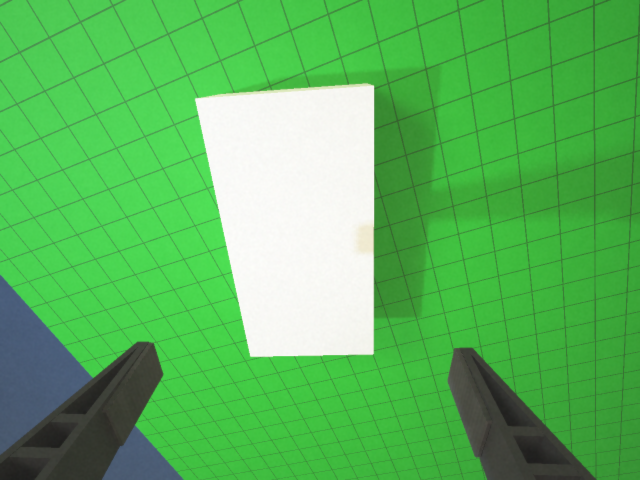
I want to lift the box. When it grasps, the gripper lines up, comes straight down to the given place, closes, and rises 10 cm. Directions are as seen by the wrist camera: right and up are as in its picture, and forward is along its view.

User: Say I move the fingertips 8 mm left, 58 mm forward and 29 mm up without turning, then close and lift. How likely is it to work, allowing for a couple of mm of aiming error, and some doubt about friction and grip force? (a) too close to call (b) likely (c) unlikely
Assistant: c
